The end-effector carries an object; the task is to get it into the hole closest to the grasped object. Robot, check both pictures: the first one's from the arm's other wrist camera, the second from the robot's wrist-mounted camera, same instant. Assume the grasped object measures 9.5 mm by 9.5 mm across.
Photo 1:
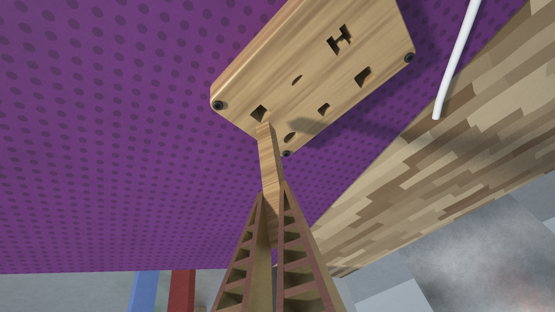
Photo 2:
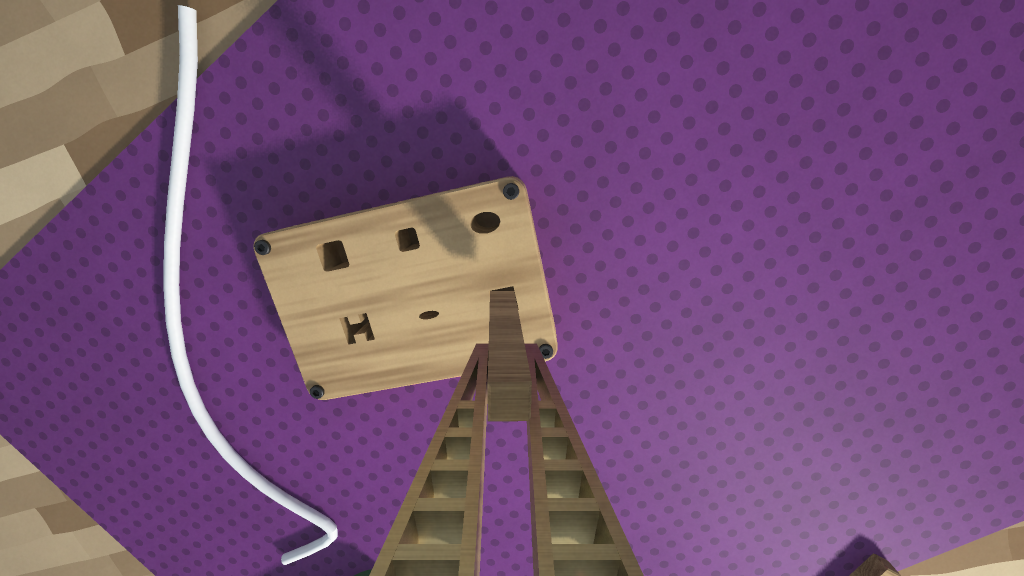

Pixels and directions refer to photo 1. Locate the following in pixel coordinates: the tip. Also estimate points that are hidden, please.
(265, 128)
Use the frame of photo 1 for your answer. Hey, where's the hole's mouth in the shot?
(260, 113)
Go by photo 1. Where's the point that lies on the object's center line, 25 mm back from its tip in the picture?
(269, 156)
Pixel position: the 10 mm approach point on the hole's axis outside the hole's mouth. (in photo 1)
(262, 122)
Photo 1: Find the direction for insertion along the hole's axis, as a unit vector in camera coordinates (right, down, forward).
[-0.19, -0.68, 0.71]
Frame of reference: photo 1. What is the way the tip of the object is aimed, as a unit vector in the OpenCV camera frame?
[-0.13, -0.74, 0.66]
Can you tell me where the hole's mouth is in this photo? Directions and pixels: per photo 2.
(503, 300)
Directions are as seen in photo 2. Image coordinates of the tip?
(502, 302)
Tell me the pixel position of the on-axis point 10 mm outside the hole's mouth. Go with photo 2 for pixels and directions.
(501, 308)
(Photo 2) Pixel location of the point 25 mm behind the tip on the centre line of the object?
(503, 322)
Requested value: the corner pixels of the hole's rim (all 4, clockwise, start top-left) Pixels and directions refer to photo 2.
(488, 291), (513, 286), (518, 309), (494, 314)
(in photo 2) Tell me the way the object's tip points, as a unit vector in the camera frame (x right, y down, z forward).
[-0.03, -0.24, 0.97]
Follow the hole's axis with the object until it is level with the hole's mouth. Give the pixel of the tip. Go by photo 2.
(504, 292)
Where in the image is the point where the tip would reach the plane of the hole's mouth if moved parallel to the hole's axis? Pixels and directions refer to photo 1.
(262, 117)
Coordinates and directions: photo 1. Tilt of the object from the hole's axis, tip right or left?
right
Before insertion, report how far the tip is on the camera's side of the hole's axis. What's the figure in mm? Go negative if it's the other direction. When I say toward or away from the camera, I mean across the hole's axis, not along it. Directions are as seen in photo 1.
-3.3
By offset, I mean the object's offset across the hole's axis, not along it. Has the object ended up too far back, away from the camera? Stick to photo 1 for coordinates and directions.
Yes
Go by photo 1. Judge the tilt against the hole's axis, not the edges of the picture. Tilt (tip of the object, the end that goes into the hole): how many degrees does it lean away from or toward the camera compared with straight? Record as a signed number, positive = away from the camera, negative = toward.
-4°
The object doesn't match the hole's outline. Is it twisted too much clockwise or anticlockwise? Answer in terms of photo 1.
clockwise
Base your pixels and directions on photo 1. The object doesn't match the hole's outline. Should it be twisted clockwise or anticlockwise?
anticlockwise
